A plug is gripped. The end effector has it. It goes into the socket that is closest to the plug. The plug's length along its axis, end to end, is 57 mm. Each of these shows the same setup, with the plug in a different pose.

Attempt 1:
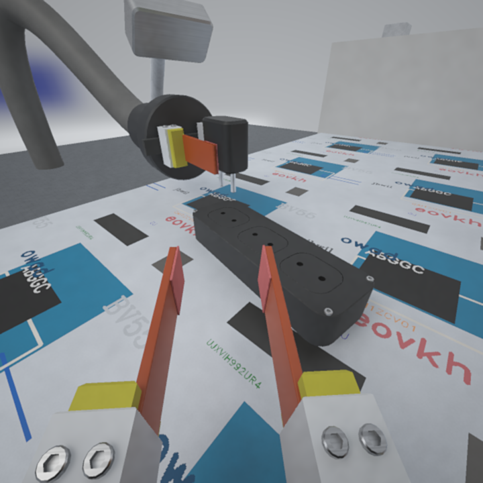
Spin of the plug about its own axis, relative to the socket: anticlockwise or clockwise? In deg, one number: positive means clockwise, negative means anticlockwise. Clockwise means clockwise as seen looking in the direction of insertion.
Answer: 0
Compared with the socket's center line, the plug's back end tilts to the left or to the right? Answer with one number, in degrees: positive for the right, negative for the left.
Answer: 0
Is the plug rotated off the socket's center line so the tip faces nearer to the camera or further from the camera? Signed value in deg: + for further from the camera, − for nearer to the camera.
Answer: 0
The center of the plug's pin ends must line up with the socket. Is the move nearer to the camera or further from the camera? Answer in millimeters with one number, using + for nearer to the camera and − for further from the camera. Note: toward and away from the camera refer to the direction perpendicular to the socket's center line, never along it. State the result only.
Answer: 0
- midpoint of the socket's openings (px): [228, 216]

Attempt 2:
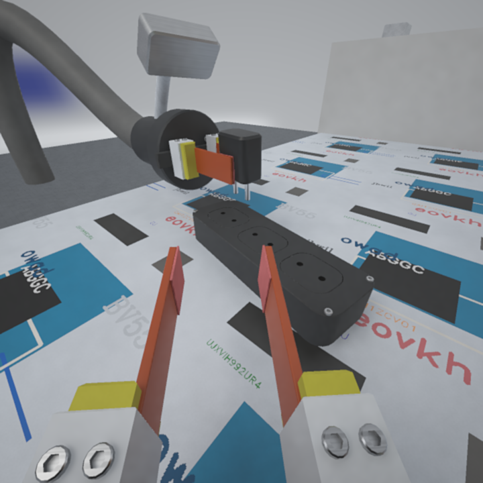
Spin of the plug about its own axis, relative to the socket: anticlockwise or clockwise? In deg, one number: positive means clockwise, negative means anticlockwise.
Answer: +1
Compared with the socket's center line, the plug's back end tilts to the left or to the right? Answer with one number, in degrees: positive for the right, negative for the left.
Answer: -2
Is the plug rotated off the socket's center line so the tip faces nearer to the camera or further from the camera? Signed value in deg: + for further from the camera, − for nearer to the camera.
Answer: +1
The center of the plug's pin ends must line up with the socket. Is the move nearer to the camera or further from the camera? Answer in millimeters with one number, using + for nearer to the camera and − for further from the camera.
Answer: +8
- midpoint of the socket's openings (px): [228, 216]

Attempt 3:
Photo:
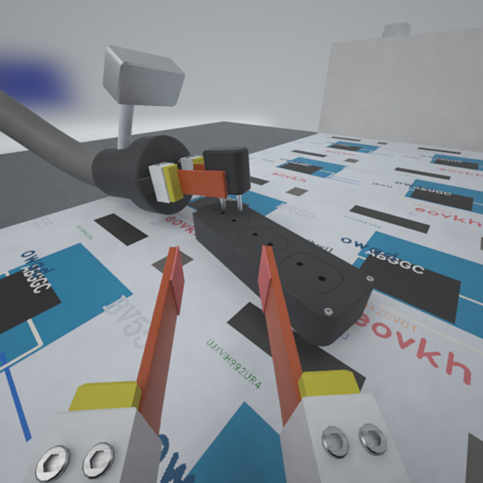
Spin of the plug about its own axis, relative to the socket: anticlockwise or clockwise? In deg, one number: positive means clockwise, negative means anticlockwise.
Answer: -24
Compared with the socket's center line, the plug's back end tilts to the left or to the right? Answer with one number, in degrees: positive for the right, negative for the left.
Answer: -4
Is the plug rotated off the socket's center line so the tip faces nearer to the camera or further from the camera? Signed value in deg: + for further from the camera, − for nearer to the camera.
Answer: -6
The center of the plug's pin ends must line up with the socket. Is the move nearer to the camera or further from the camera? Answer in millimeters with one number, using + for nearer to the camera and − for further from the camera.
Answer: +6
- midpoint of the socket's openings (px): [228, 216]

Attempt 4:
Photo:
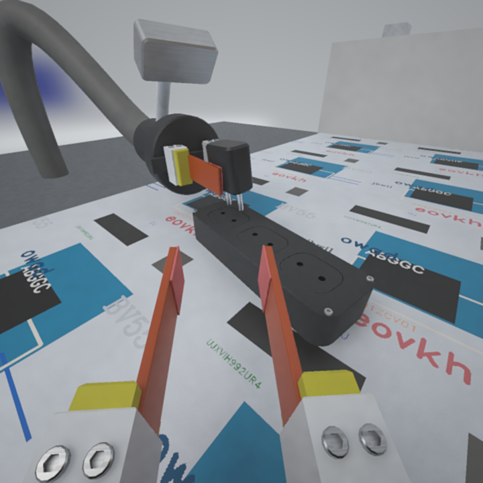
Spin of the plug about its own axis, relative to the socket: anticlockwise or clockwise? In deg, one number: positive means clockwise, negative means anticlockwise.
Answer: 0
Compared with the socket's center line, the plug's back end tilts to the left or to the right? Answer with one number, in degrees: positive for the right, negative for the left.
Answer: -6
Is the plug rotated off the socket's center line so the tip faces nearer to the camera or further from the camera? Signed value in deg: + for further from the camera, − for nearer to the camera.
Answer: -1
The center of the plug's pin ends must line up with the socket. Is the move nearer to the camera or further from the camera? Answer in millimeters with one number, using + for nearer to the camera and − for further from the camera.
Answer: -2
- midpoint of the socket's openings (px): [228, 216]
